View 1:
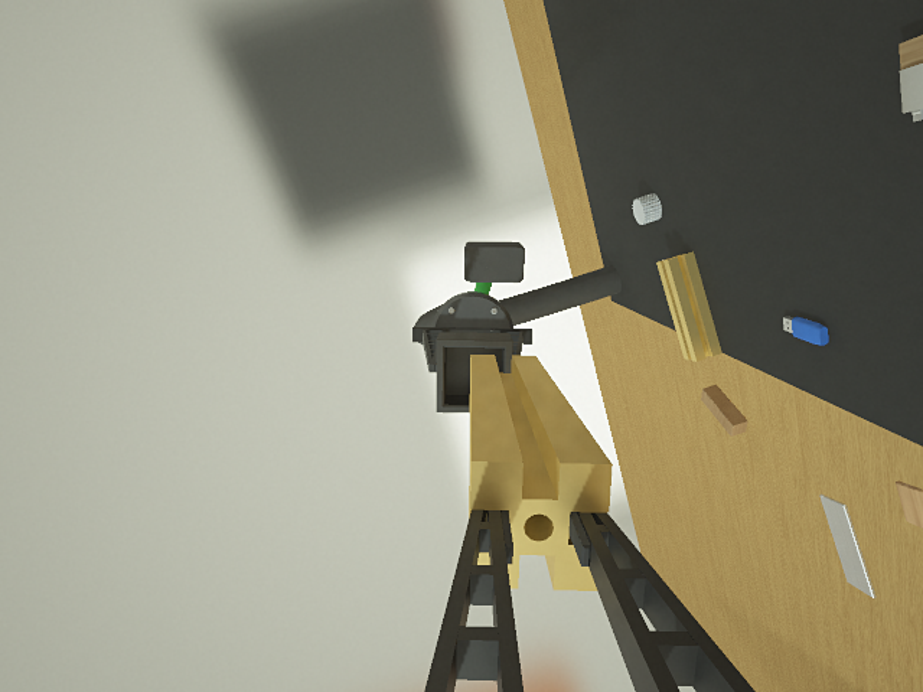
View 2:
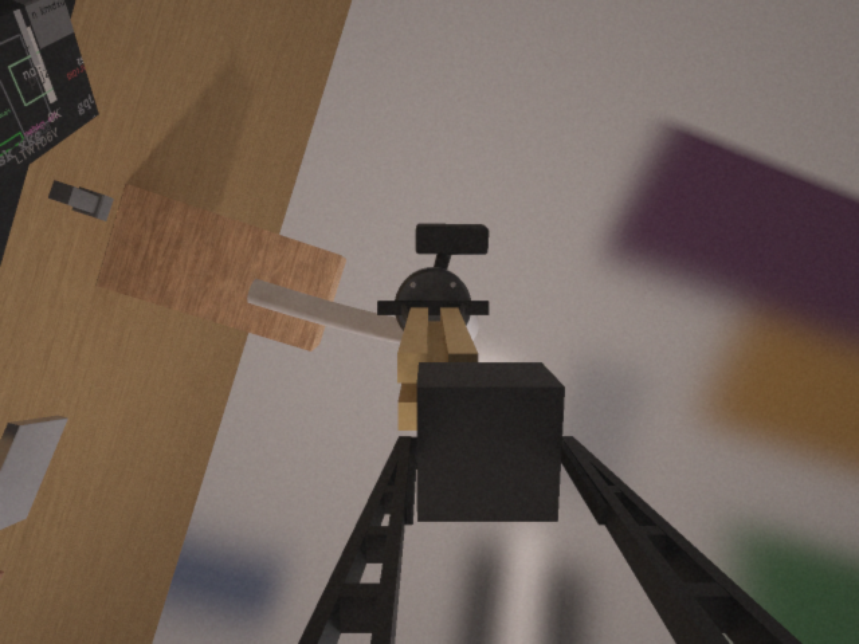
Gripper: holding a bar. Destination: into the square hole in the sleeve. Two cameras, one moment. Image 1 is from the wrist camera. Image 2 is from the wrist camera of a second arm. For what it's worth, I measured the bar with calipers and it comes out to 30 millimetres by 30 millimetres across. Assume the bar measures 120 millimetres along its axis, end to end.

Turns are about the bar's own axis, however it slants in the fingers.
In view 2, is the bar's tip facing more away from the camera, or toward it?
Toward
